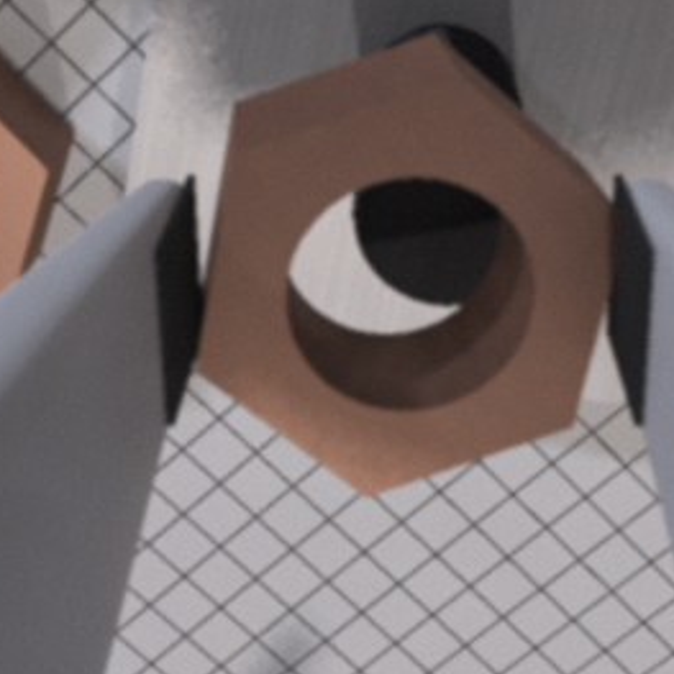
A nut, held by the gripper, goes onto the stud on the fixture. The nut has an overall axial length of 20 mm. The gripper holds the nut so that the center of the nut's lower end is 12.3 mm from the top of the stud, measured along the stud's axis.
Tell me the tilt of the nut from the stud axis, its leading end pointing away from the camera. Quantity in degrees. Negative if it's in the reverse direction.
1

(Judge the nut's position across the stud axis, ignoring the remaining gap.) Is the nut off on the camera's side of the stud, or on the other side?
the camera's side

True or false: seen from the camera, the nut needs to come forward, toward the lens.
False
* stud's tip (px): (450, 219)
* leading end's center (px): (390, 230)
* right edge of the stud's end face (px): (542, 216)
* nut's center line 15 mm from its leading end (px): (405, 278)
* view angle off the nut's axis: 20°
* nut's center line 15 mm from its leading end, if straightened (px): (389, 281)
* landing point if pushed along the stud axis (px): (391, 194)
